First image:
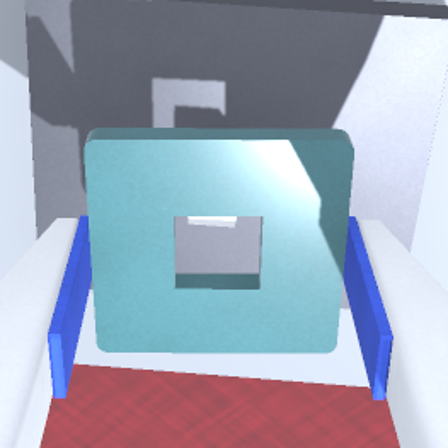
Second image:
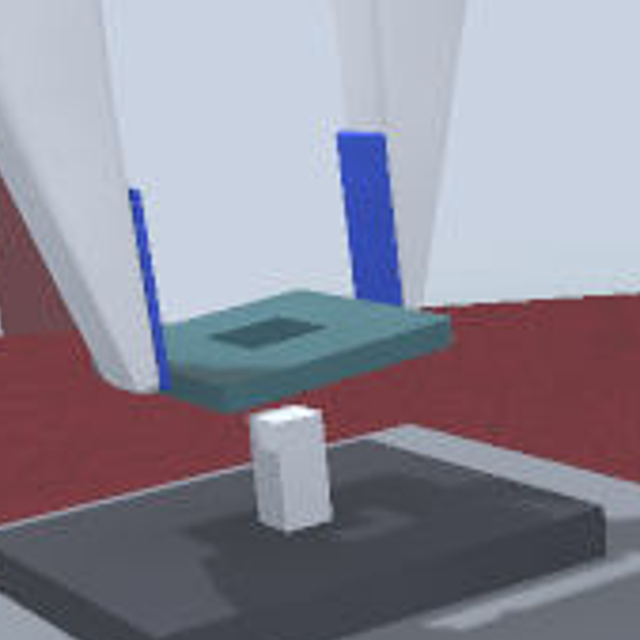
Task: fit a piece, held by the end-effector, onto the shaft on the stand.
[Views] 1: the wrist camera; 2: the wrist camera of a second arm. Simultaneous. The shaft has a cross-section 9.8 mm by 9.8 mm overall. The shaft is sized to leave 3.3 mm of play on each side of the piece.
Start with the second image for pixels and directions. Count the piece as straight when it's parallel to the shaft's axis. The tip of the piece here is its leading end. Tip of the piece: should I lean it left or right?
Left.
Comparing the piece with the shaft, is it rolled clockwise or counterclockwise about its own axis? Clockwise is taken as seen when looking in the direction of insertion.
Counterclockwise
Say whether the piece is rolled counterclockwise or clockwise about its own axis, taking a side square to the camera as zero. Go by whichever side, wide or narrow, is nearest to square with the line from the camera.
Counterclockwise
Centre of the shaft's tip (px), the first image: [212, 205]
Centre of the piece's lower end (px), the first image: [217, 238]
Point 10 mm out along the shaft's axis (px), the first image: [210, 234]
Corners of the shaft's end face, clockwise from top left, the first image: [190, 183], [238, 187], [235, 227], [188, 223]
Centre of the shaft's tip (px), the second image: [284, 413]
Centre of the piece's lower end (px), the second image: [269, 359]
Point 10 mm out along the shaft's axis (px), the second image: [279, 359]
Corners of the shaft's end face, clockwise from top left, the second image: [248, 415], [293, 404], [321, 412], [275, 423]
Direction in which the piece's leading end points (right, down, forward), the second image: [0.13, 0.92, 0.37]
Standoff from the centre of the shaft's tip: 10 mm
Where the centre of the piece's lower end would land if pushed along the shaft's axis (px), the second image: [275, 414]
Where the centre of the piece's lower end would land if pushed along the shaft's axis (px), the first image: [219, 209]
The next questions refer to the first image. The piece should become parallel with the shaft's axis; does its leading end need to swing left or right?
Right
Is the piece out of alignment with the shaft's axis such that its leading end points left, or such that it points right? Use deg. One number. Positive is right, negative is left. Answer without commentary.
-3
